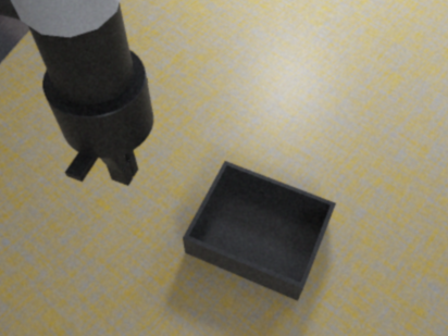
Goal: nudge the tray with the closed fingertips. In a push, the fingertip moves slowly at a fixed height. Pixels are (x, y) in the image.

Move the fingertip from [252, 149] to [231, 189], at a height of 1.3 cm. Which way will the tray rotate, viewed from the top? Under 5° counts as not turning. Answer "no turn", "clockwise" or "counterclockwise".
counterclockwise

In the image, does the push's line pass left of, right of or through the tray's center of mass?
Left of it
